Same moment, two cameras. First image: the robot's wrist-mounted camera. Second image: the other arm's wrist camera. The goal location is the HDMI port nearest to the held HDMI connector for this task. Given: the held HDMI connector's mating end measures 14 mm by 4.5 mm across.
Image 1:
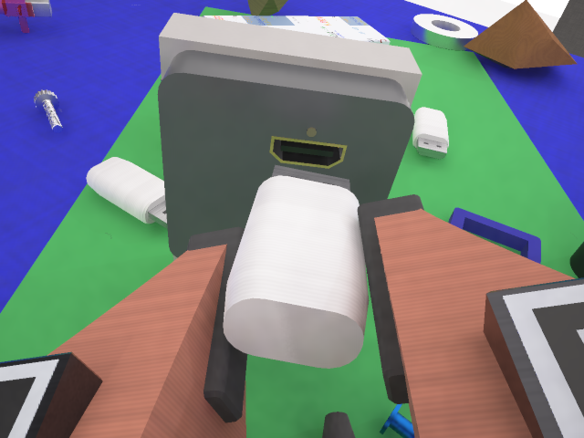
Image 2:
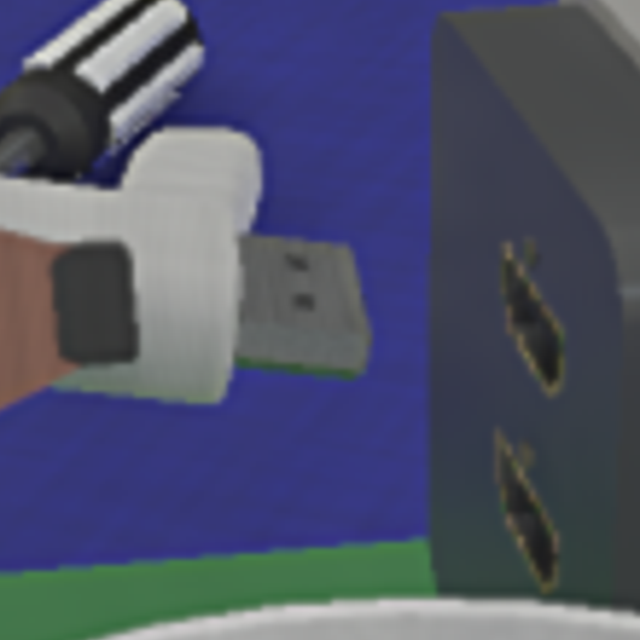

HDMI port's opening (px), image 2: (531, 324)
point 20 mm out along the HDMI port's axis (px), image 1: (309, 216)
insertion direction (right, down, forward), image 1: [0.00, -0.68, 0.74]
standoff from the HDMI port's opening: 12.2 mm
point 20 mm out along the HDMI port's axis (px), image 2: (244, 351)

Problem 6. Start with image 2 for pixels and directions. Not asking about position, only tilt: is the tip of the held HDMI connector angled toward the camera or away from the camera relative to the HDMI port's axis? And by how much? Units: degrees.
1° toward

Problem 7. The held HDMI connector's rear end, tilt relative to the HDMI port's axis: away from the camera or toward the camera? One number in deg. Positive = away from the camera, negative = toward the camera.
1

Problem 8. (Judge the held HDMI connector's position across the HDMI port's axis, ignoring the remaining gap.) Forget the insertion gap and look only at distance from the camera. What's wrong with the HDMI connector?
Too close to the camera.

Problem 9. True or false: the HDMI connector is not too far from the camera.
True
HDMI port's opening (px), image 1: (307, 153)

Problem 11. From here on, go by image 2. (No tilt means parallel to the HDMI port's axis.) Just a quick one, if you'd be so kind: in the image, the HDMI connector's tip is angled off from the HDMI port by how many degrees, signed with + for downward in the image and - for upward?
+12°
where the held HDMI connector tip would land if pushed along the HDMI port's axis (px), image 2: (532, 302)
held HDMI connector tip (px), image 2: (356, 318)

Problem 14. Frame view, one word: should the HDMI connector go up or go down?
down
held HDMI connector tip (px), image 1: (310, 182)
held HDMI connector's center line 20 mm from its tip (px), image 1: (303, 241)
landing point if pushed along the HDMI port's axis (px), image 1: (308, 146)

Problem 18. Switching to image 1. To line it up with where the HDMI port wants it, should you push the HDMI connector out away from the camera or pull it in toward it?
Push out

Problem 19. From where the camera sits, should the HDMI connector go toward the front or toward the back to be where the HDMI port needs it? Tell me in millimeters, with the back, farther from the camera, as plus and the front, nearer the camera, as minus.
+1.7 mm

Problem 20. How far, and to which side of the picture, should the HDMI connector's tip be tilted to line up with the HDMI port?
4° to the left

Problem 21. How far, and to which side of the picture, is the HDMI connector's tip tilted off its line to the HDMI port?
4° to the right
